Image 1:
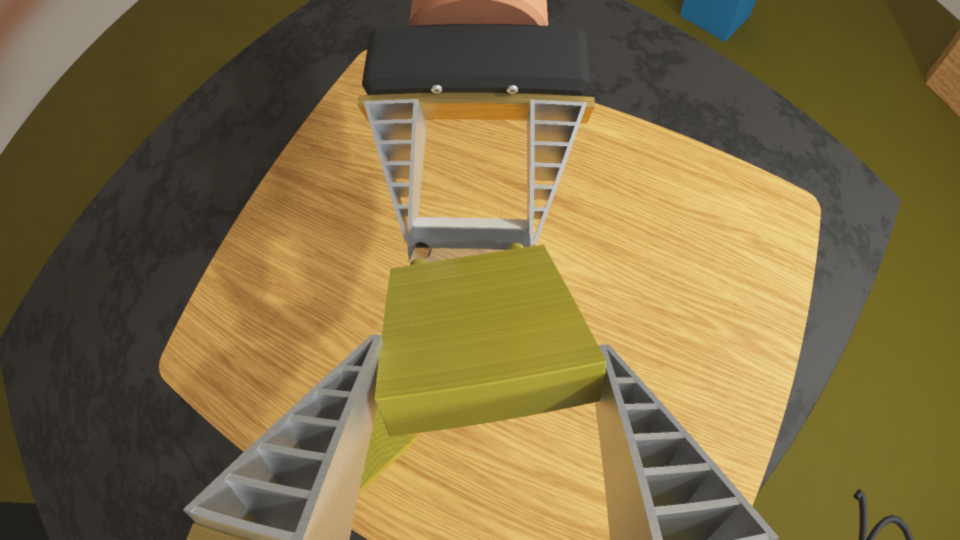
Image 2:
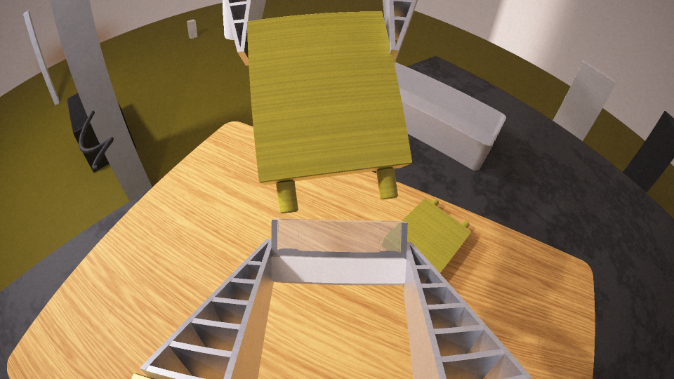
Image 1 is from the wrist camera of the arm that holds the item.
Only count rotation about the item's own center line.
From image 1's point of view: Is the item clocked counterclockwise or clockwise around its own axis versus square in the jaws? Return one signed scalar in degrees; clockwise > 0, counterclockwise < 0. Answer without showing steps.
-7.9

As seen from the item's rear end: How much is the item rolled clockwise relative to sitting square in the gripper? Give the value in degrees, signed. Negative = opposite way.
-7.9

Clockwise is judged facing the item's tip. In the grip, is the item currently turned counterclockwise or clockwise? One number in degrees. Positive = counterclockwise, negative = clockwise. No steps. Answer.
-7.9
